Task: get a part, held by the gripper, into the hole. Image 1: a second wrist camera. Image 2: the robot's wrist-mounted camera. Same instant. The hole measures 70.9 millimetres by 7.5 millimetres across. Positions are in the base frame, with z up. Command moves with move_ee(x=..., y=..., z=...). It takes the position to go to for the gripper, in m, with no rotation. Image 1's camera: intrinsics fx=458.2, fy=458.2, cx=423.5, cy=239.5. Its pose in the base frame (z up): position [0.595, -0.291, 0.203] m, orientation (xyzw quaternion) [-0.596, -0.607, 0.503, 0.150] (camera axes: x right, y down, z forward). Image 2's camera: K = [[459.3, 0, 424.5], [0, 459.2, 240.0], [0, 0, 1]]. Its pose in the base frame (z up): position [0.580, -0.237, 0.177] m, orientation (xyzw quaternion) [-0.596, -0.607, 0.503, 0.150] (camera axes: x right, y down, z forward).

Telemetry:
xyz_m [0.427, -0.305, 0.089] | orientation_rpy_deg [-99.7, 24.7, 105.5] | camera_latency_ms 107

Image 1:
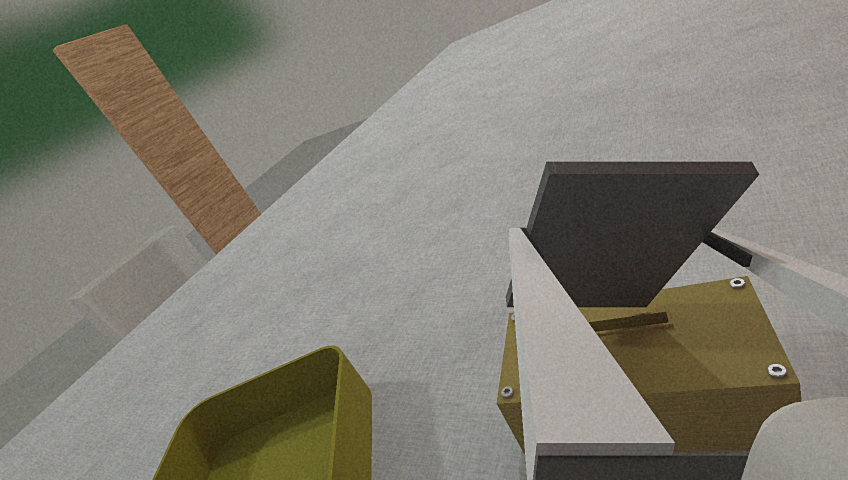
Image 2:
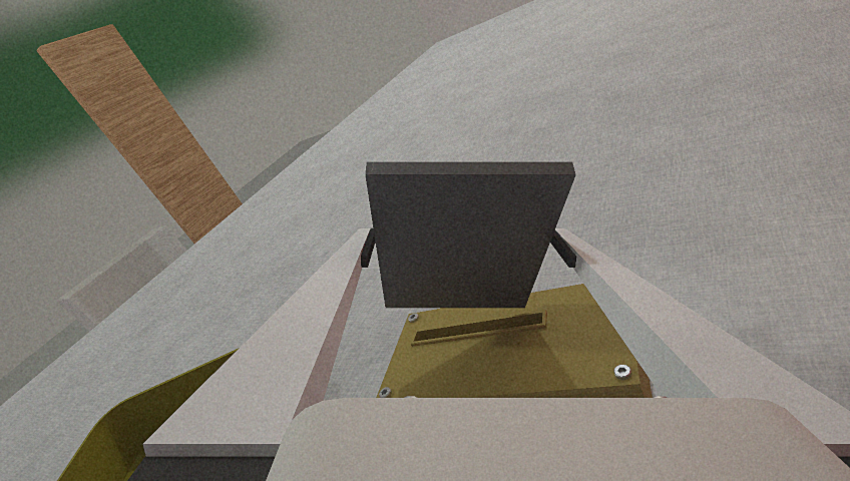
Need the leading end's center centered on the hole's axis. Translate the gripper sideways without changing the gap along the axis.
move_ee(x=0.427, y=-0.301, z=0.089)

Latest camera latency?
107 ms
